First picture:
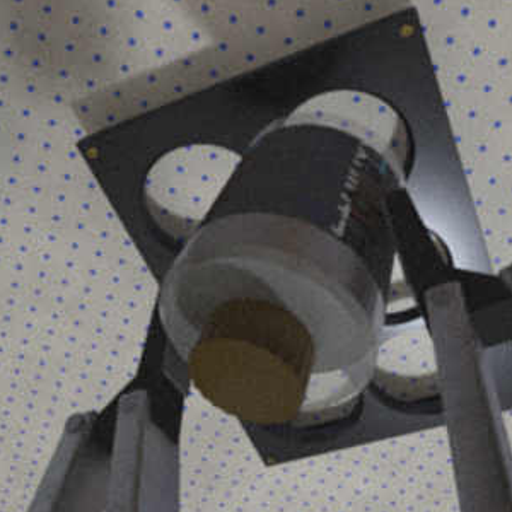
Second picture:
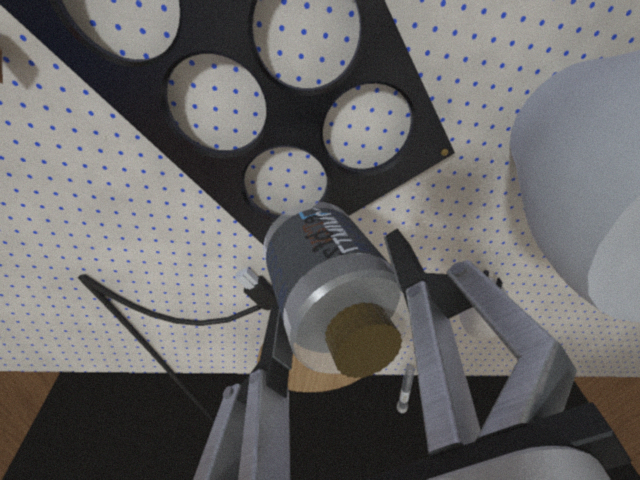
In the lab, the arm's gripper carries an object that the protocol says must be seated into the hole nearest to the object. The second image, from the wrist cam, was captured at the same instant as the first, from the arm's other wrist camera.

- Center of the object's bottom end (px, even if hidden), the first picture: (322, 183)
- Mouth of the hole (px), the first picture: (342, 156)
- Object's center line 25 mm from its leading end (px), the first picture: (304, 229)
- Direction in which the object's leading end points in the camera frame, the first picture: [0.30, -0.53, 0.79]
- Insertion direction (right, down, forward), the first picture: [0.06, -0.45, 0.89]
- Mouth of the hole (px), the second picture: (286, 187)
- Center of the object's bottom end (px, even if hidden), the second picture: (310, 244)
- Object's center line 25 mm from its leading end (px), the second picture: (323, 268)
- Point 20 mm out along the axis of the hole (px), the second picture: (286, 205)
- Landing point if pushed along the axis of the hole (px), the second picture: (305, 198)
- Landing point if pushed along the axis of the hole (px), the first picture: (317, 129)
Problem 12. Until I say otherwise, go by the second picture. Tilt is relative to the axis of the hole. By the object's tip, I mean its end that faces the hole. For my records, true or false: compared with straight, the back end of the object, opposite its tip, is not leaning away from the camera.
True
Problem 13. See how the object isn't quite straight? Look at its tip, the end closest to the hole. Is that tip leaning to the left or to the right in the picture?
Left
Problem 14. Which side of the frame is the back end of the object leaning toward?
Right
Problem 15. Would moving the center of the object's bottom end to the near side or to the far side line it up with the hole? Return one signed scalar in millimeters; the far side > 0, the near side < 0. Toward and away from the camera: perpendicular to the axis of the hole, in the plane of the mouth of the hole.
-8.7
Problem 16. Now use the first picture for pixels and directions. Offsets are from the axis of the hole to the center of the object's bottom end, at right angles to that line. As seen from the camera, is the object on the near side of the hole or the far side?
near
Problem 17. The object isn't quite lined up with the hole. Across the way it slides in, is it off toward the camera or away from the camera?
toward
